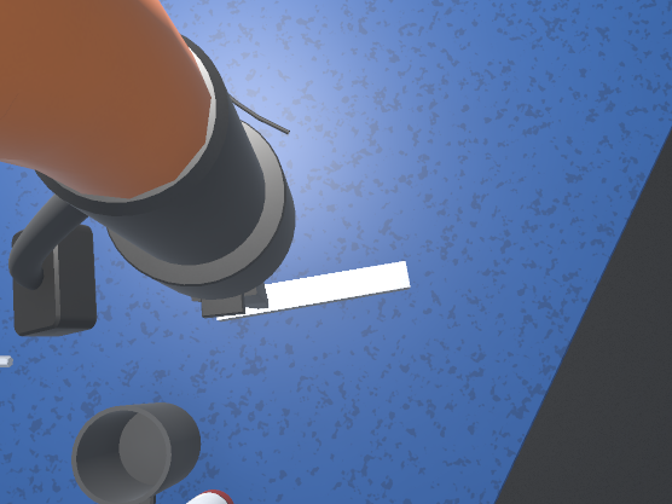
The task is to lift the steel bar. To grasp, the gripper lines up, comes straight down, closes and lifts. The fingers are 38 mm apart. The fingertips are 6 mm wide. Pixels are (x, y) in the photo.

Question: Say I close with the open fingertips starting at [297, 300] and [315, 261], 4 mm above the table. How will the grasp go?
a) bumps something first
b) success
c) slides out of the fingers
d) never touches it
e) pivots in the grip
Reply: a
